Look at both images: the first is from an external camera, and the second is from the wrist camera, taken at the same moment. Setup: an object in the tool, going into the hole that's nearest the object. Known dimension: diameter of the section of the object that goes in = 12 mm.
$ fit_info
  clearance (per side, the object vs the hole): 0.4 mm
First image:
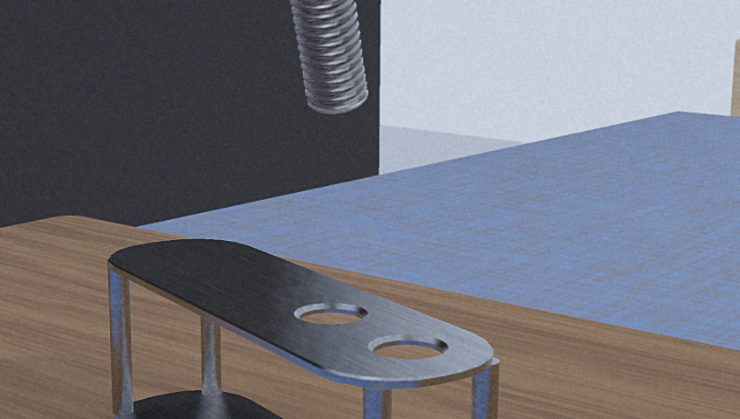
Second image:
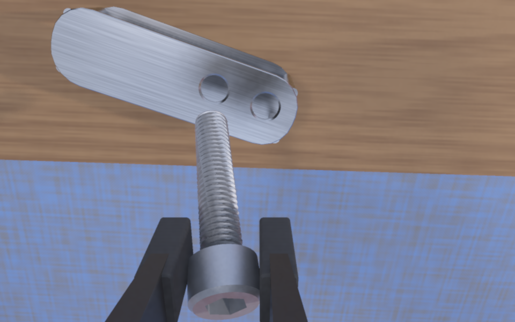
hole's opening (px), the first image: (331, 313)
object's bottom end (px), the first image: (337, 98)
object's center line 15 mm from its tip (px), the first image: (327, 28)
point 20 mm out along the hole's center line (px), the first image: (331, 215)
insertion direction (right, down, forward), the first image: [-0.01, 0.98, 0.20]
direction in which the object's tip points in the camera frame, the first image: [0.11, 0.80, 0.59]
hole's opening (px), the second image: (214, 89)
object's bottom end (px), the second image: (211, 122)
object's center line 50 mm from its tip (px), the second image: (220, 241)
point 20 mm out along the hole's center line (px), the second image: (209, 99)
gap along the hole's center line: 43.4 mm
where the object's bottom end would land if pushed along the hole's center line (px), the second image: (221, 95)
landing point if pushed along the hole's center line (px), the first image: (336, 319)

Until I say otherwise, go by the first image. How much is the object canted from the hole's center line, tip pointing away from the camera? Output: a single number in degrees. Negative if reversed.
24

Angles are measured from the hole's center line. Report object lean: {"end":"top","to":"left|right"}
{"end":"top","to":"left"}

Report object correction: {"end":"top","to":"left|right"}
{"end":"top","to":"right"}

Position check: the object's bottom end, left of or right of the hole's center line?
right

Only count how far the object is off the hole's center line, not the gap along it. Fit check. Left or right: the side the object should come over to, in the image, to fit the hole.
Left

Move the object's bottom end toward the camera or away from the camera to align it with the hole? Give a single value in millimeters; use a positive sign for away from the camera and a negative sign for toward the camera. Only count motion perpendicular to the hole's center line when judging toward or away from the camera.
4.3

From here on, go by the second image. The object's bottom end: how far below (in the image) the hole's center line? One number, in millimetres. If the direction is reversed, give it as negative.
2.7

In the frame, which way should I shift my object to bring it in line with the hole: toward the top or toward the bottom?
top
